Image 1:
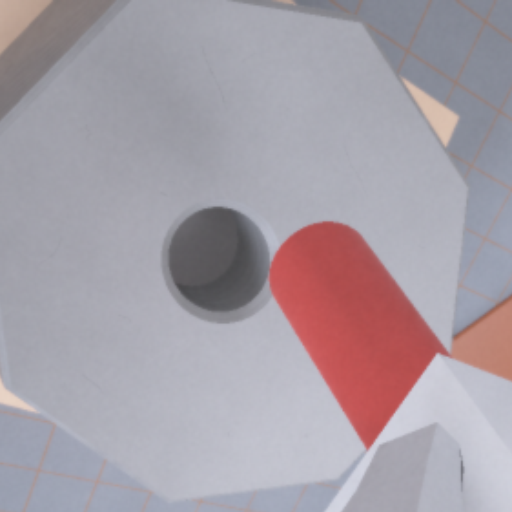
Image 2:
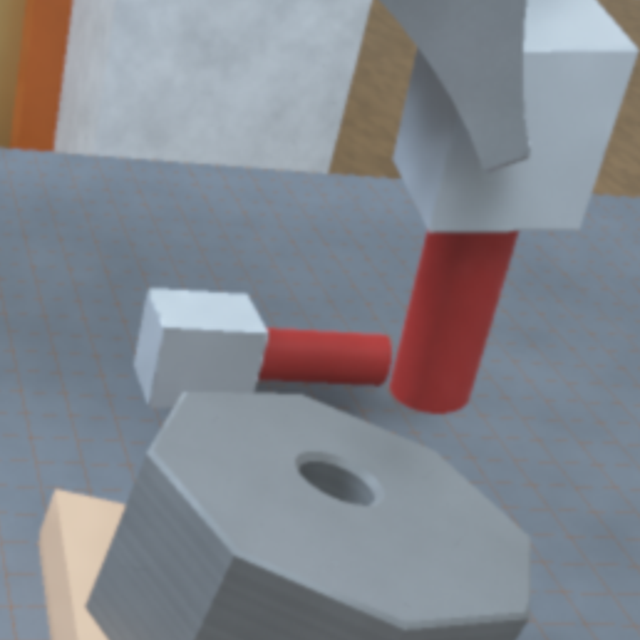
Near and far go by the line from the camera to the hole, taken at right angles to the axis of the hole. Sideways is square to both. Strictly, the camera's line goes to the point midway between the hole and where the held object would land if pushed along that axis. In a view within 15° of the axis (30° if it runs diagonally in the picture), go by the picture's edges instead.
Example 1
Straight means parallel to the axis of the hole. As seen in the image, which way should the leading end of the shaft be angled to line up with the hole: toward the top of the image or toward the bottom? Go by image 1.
bottom

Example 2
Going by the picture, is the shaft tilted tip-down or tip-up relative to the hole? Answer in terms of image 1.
tip-up

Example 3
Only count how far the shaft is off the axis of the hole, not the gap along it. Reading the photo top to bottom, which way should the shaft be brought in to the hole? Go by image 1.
Toward the bottom

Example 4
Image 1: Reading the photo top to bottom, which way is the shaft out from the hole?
Toward the top

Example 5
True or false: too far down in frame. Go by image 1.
False

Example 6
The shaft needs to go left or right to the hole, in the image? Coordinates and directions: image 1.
Left

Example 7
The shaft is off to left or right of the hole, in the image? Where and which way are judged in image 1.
Right

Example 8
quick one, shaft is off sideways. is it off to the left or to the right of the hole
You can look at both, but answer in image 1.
to the right
